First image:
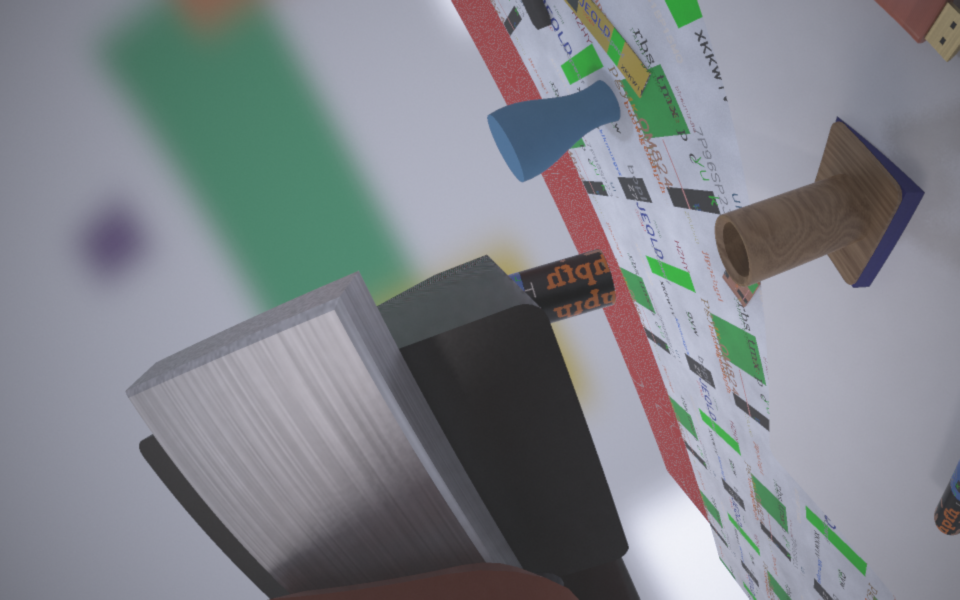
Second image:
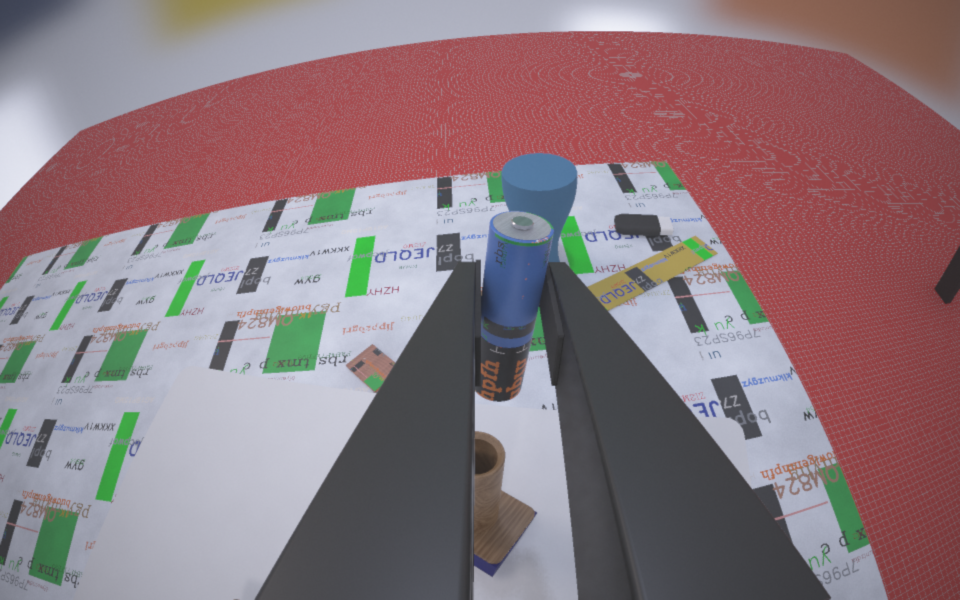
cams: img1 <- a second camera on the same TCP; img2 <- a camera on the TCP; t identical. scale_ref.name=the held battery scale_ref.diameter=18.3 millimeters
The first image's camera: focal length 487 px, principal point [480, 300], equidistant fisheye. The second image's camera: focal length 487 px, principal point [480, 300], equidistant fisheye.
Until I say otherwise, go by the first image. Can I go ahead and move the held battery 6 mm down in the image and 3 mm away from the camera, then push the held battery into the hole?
Not yet. Tilt the held battery's rear end 3° down in the image and 2° away from the camera, pivoting on its tip. Then make that move, and push it straight in.
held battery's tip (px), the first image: [606, 276]
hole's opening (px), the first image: [731, 251]
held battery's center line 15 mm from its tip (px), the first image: [561, 289]
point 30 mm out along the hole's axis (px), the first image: [652, 280]
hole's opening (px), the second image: [475, 453]
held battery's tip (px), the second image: [496, 383]
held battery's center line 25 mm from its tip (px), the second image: [505, 332]
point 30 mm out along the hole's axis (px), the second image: [477, 408]
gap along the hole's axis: 44 mm
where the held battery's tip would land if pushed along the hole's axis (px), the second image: [490, 454]
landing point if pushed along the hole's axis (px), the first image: [728, 233]
